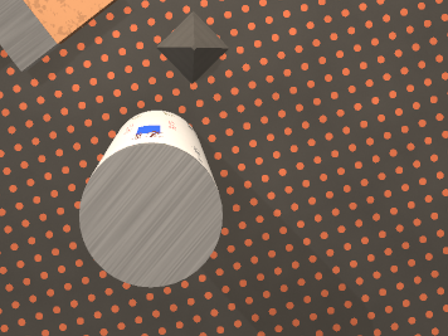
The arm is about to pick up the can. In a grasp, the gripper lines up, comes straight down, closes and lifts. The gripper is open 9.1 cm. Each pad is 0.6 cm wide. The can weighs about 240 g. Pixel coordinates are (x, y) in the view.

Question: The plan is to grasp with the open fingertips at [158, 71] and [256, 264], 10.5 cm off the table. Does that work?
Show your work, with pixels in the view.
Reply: Way in: clear.
The fingers overlap it by 2.9 cm from their tips.
They meet a corner or a slope.
That's too steep for friction to hold.
Answer: No
